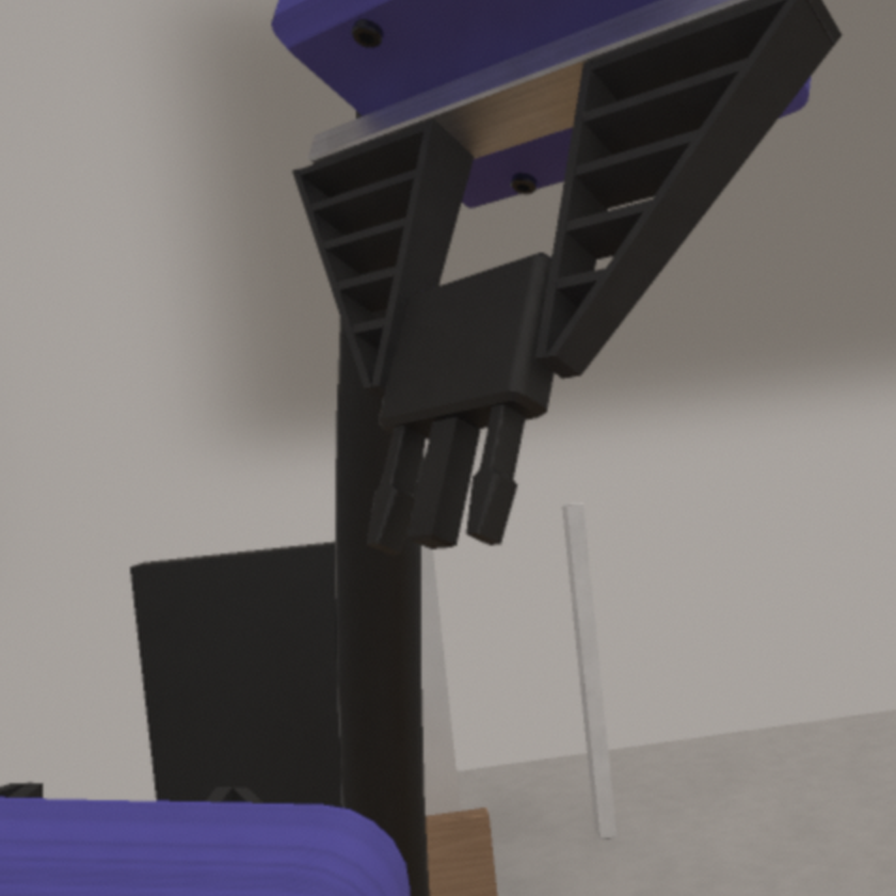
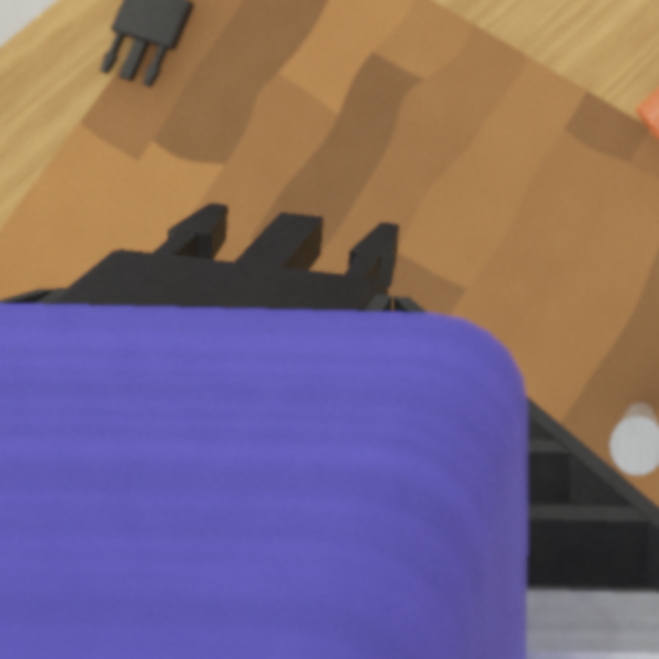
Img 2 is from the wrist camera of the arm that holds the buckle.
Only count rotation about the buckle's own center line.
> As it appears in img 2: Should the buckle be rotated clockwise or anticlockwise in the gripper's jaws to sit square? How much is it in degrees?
Anticlockwise, 5°
